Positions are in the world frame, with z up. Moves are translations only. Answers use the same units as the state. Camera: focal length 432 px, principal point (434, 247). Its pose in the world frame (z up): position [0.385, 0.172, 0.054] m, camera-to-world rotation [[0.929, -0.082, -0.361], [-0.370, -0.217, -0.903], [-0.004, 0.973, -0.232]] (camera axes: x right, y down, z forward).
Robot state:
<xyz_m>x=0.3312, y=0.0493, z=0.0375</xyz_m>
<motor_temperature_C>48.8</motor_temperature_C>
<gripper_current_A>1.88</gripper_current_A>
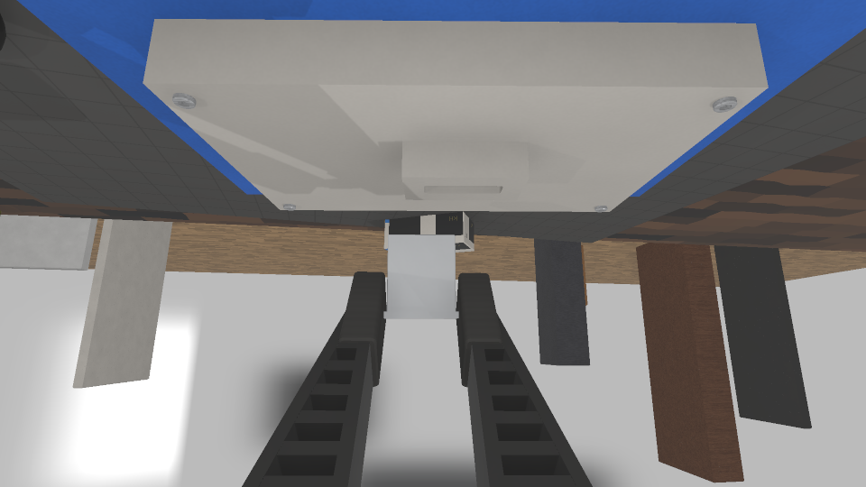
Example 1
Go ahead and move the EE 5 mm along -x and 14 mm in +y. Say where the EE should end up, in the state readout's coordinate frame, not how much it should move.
x=0.3262, y=0.0633, z=0.0375
